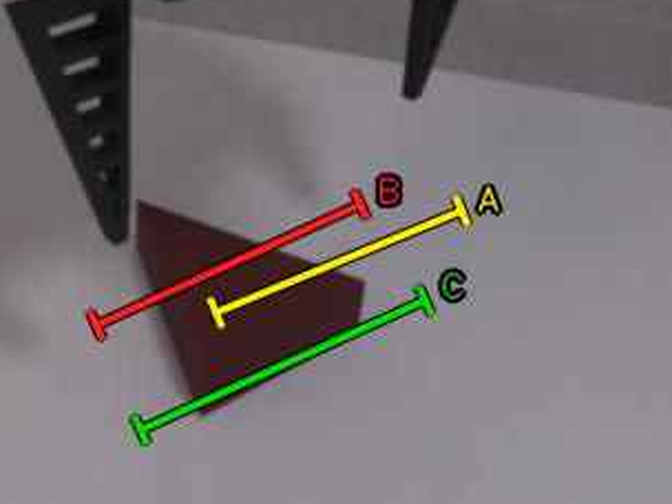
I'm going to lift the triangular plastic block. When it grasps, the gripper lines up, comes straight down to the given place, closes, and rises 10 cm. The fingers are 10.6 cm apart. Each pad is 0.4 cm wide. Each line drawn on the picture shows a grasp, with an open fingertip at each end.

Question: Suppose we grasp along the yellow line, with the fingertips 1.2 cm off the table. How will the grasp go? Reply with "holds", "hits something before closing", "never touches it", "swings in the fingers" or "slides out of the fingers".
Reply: hits something before closing
